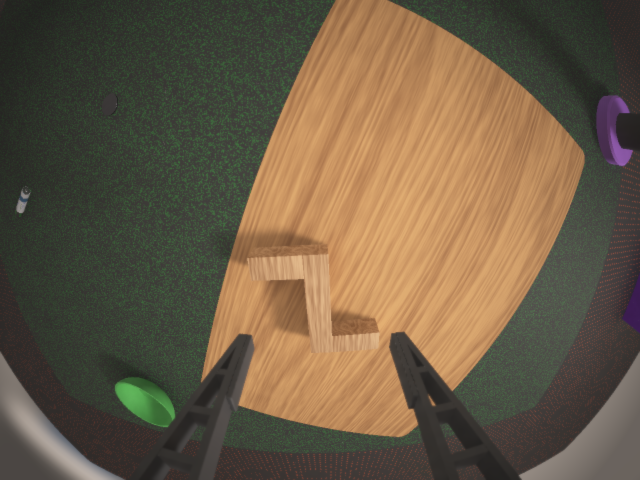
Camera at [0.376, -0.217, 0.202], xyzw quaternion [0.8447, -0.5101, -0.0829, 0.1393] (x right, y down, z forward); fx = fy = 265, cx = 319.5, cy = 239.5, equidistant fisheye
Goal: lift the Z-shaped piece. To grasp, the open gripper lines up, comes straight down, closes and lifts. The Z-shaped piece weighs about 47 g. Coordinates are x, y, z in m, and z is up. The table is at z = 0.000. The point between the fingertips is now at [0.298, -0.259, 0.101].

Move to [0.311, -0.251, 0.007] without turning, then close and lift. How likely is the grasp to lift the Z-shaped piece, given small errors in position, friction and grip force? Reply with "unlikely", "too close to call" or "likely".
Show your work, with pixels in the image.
Open fingertips: [275, 249] and [363, 248]
Their height above the table: 0.007 m
Way in: a finger hits the Z-shaped piece at [270, 262].
Answer: unlikely
